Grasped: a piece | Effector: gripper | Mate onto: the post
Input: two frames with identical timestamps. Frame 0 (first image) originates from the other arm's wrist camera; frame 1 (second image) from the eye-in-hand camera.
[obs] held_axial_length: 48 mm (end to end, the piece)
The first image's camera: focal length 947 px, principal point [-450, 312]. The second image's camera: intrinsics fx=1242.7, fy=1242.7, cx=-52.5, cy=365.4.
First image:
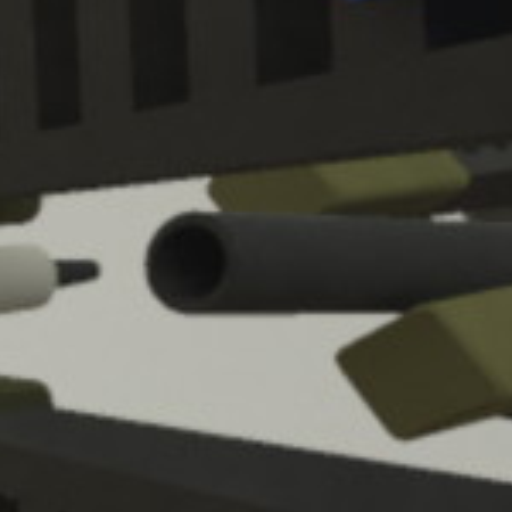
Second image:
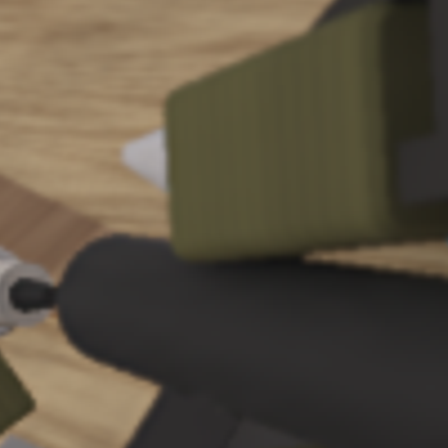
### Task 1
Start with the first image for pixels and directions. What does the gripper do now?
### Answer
Tilt the piece's back end 5° toward the top of the picture, pivoting on its leading end. Then slide it straight on.
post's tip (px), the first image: [91, 270]
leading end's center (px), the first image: [188, 263]
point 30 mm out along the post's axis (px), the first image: [325, 246]
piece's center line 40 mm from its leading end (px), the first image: [477, 267]
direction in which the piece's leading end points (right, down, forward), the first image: [-0.96, 0.00, -0.30]
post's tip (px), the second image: [53, 296]
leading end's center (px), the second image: [116, 299]
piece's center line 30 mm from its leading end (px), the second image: [369, 362]
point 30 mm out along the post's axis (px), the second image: [230, 304]
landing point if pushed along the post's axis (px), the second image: [57, 296]
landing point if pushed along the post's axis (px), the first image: [89, 273]
